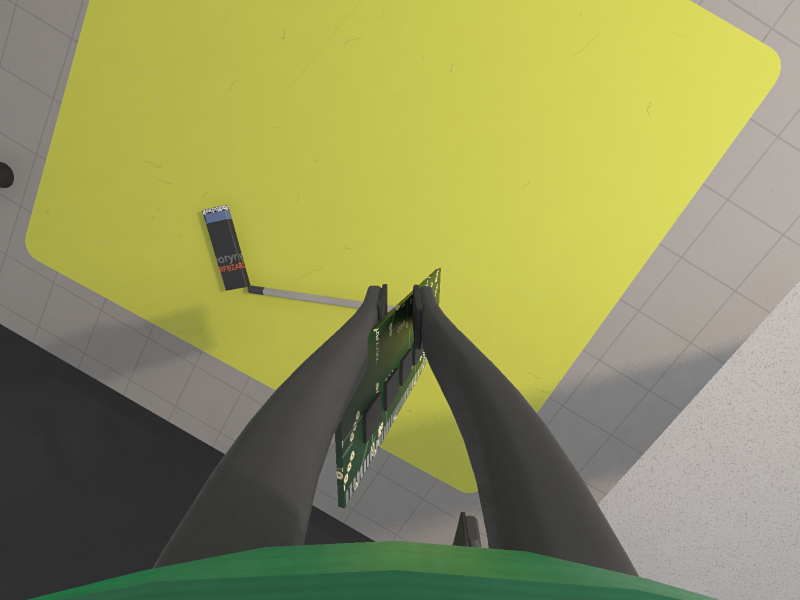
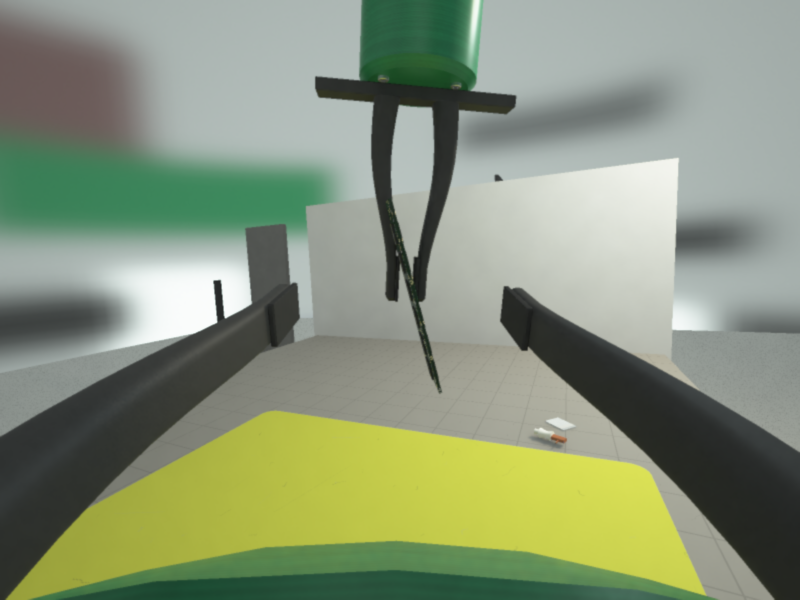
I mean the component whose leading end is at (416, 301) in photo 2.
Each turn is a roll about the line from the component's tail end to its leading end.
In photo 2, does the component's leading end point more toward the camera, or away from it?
toward
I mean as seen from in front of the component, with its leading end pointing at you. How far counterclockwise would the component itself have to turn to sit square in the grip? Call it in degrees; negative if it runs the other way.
-18.1
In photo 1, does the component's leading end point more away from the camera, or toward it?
away
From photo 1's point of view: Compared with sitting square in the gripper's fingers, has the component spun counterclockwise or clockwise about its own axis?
clockwise
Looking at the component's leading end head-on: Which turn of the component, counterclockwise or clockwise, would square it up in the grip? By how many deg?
clockwise, 18.1 degrees
